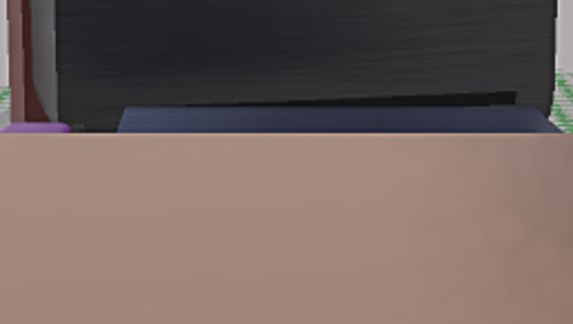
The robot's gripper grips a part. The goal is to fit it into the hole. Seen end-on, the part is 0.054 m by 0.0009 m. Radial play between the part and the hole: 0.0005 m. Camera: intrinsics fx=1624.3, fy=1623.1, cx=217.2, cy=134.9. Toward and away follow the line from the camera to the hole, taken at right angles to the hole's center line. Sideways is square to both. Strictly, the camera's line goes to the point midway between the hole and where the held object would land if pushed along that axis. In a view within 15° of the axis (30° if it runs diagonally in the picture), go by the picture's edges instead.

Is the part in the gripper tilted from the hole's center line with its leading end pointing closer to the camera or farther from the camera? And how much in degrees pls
farther, 10.4 degrees
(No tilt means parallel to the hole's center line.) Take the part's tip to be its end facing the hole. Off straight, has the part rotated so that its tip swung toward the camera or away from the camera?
Away from the camera
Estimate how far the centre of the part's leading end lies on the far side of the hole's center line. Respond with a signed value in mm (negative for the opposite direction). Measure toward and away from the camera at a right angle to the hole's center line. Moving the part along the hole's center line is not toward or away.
-6.3
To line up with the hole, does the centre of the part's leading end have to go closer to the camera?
no
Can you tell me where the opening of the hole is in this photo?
(336, 106)
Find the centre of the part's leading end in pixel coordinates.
(329, 111)
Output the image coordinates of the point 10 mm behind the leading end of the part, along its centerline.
(335, 123)
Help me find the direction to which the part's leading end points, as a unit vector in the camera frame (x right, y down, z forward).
[0.00, -0.17, 0.98]
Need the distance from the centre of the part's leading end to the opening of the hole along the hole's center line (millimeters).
17.2 mm
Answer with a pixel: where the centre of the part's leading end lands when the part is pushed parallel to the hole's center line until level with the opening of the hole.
(296, 91)
